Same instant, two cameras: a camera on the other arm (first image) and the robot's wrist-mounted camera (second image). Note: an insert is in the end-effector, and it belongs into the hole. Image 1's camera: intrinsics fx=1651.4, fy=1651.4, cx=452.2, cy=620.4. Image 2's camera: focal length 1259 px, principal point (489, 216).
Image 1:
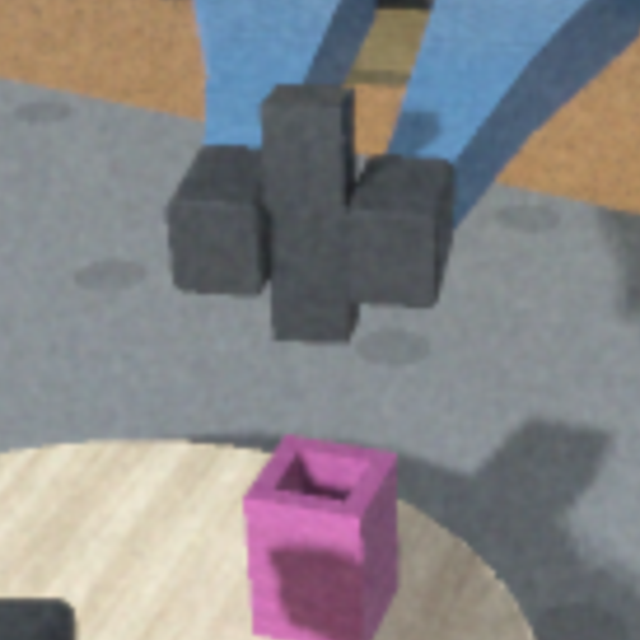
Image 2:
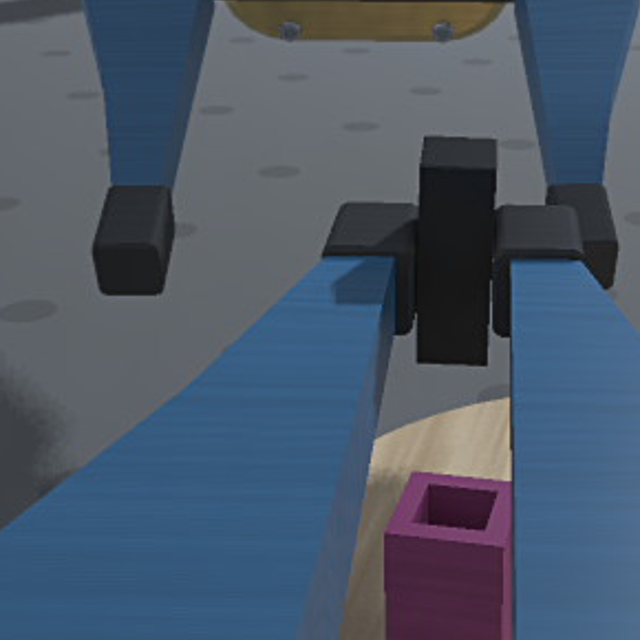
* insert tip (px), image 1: (317, 329)
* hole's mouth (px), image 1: (321, 474)
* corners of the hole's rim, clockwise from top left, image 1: (299, 449), (369, 461), (345, 501), (272, 488)
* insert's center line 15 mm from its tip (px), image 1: (311, 193)
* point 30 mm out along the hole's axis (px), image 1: (313, 239)
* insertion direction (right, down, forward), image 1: [-0.02, 0.78, 0.62]
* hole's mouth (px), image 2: (455, 506)
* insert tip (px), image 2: (452, 346)
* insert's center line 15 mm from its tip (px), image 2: (456, 234)
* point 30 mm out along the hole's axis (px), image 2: (457, 277)
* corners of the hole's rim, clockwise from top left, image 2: (428, 483), (498, 491), (485, 531), (411, 522)
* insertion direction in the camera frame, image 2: [-0.01, 0.94, 0.33]
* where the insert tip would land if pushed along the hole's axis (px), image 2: (452, 497)
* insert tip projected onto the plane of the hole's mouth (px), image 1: (323, 485)

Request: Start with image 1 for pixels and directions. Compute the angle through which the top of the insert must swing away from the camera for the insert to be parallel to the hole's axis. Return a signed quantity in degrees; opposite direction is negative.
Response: -8

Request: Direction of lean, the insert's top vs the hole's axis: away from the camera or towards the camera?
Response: away

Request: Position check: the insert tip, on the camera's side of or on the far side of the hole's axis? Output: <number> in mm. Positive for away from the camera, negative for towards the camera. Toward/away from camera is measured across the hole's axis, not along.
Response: -2

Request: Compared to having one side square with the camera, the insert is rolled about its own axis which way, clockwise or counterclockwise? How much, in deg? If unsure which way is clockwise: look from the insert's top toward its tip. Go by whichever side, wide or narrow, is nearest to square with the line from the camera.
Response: Unclear from this view: somewhere between 17° clockwise and 12° counterclockwise. A closer look or another angle would help.

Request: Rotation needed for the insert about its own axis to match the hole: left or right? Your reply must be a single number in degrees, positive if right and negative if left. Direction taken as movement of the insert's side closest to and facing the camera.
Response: -10

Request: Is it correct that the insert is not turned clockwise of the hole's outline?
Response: Yes

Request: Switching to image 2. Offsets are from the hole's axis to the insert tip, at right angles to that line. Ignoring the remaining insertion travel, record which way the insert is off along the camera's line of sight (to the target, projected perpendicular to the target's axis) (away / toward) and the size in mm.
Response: Away, 2 mm

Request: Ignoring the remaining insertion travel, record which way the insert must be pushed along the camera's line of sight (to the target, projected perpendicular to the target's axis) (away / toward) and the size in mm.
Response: Toward, 2 mm
